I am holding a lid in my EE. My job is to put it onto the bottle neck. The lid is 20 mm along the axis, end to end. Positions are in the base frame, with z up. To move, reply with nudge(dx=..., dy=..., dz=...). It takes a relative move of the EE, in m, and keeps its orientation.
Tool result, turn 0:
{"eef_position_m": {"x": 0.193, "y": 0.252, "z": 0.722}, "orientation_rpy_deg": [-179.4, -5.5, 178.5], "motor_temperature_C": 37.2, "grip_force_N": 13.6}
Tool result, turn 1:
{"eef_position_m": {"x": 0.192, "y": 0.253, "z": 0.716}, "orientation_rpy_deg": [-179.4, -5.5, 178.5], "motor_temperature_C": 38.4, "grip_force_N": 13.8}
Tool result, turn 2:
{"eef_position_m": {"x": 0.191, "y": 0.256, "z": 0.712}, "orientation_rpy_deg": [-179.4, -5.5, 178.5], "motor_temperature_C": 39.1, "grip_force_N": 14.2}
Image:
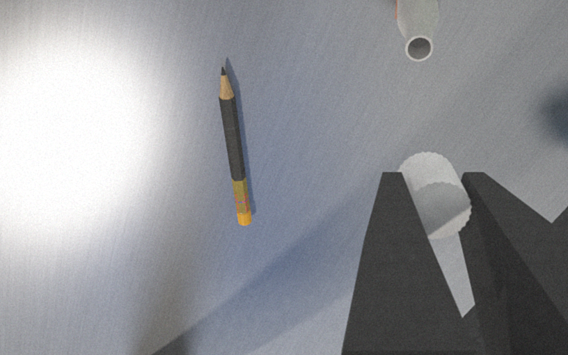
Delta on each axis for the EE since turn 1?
{"x": -0.001, "y": 0.003, "z": -0.004}
